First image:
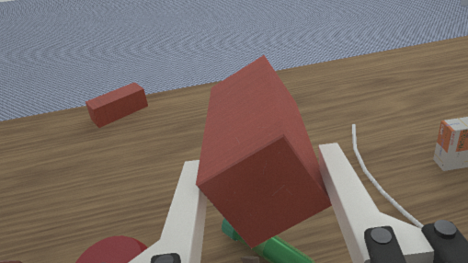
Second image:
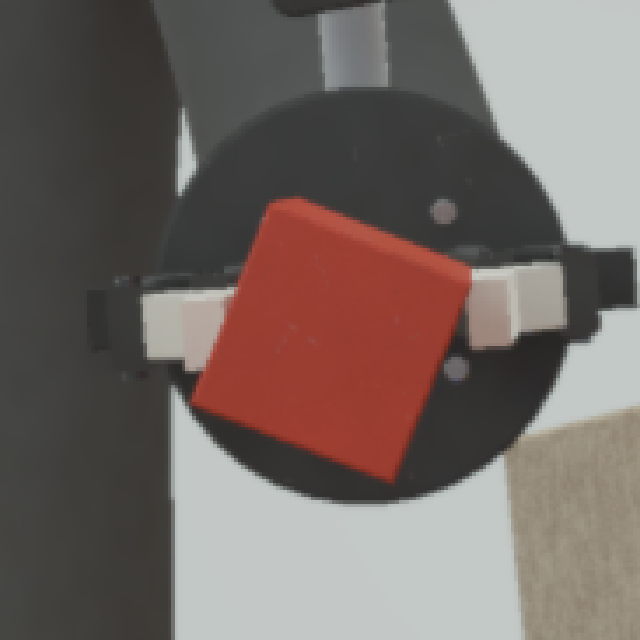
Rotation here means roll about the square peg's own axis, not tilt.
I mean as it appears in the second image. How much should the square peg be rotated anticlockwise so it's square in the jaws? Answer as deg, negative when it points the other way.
26.3
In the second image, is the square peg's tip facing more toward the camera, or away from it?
Toward
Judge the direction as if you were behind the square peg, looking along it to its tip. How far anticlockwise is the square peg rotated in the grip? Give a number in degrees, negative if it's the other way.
26.3
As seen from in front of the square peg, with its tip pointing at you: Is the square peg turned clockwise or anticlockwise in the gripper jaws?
Clockwise
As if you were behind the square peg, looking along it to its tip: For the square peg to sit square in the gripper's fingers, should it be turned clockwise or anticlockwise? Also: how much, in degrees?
Clockwise, 26.3°
